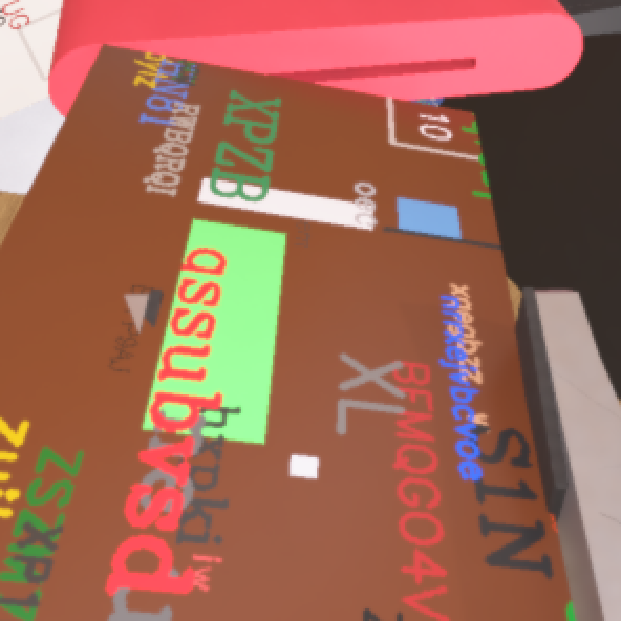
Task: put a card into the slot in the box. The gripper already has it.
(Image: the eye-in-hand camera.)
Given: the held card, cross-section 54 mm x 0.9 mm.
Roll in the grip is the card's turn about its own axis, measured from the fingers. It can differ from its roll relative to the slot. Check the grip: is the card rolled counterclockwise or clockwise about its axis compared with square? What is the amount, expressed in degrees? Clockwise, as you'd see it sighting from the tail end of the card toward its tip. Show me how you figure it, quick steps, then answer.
Across its tip, its midline runs from (113, 47) to (463, 113)
Square in the fingers, that would run from (112, 79) to (469, 83)
So it's rolled about 12° clockwise
Answer: clockwise, 12°
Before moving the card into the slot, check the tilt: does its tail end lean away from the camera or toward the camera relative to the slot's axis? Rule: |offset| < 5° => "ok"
ok
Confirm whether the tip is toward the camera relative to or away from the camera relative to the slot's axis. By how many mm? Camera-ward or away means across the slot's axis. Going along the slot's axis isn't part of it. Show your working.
Tip at (293, 81), slot at (300, 77)
Gap along the axis ≈ 5.1 mm
Pushed straight in, it lands at (289, 63)
Its miss has a component of 15.8 px toward the camera
Scale that way ≈ 5.7 px/mm
Offset = 15.8 / 5.7 = 2.8 mm
Answer: toward, 2.8 mm
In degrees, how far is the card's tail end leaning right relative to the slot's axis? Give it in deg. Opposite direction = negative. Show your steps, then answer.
Tip at (293, 81)
50 mm back along its center line: (262, 340)
If it were straight, that would be at (356, 339)
The difference has a component of 91.1 px left
At about 10.33 px/mm, that's 91.1 / 10.33 = 8.8 mm
Its tail end leans asin(8.8 / 50) = 10° that way, so its tip points right
Answer: -10
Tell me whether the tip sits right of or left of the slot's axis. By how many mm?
left, 1.1 mm
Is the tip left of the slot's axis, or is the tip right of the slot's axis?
left
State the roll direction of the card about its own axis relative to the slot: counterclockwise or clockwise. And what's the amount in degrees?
clockwise, 12°
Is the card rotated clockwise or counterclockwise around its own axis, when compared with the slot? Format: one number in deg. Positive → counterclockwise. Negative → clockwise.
-12
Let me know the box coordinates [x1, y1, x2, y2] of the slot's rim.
[109, 57, 475, 99]
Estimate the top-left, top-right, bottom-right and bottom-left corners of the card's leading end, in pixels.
(113, 44), (464, 110), (463, 115), (112, 50)
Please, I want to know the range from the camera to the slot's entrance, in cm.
14.6 cm
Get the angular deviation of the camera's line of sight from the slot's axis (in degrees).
32°
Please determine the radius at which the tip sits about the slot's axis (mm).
3.0 mm
